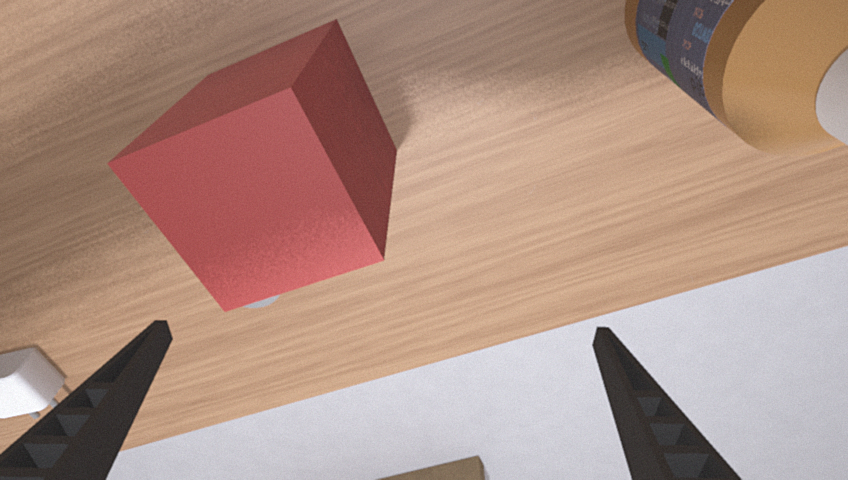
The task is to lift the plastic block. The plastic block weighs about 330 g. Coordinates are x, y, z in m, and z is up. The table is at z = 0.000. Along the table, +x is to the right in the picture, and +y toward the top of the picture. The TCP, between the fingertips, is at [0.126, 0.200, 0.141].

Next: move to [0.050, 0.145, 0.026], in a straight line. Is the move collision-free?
Yes

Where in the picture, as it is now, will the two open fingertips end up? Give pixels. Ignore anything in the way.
[137, 247] and [353, 250]
